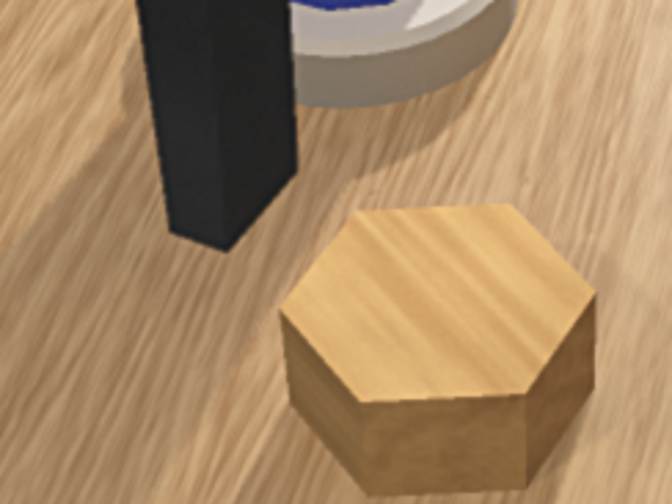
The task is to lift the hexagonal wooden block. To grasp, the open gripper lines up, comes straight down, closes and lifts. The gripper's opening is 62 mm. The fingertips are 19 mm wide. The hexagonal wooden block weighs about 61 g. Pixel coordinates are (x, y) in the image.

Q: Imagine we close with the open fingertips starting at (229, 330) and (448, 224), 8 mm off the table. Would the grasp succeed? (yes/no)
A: no
